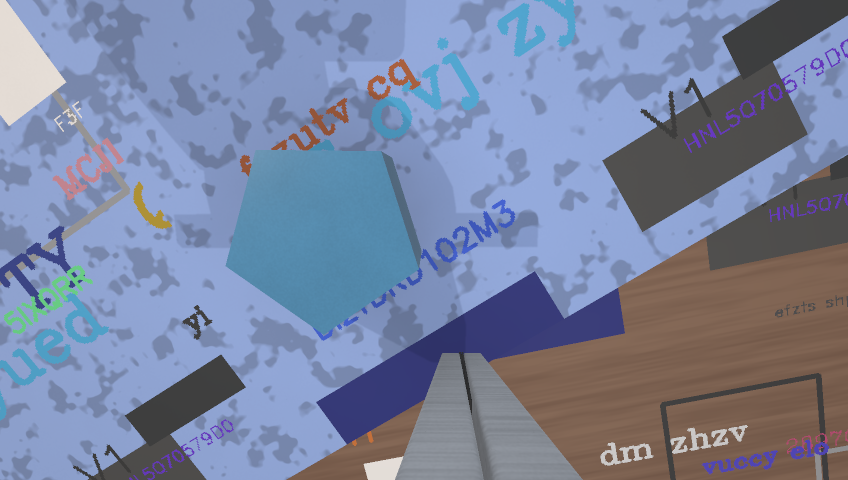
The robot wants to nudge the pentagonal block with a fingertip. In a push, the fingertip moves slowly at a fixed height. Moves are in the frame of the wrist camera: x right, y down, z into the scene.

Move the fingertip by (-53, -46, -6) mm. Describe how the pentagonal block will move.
It slides, and turns clockwise by about 35° (seen from above).

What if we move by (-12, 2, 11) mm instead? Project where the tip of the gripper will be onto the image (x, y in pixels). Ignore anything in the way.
(427, 367)

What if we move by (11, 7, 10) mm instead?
(487, 381)
